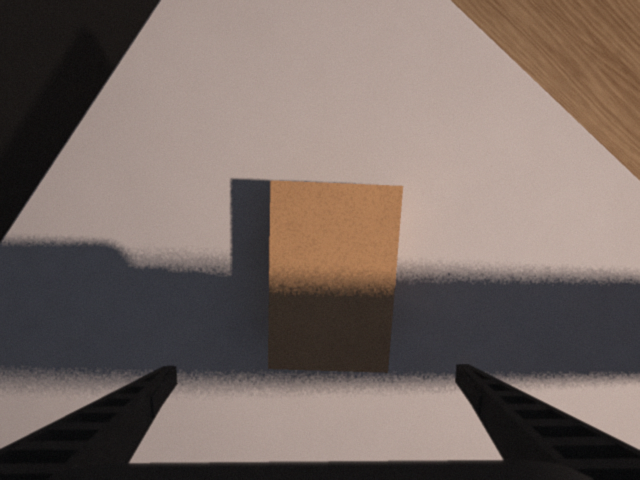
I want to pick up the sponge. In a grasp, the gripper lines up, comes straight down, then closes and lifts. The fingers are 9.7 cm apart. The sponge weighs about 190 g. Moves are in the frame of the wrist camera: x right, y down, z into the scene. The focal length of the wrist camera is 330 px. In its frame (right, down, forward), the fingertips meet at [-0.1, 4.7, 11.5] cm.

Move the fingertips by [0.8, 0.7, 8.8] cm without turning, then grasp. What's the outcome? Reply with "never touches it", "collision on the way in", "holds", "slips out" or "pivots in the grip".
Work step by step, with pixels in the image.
Open fingertips: [251, 327] and [409, 326]
Their height above the table: 1.9 cm
Way in: clear.
The fingers overlap it by 1.2 cm from their tips.
Width at the pads: 7.1 cm
Once gripped, the pads press on it head-on.
Weight: about 190 g
Center of mass: [331, 274], 3.2 cm horizontally from the middle of where it's gripped
The pads can hold that.
Answer: holds

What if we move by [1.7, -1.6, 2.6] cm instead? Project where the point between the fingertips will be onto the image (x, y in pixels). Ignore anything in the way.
[357, 311]

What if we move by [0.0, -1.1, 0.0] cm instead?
[316, 340]

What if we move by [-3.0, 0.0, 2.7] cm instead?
[247, 348]

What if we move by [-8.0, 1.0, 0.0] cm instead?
[86, 403]
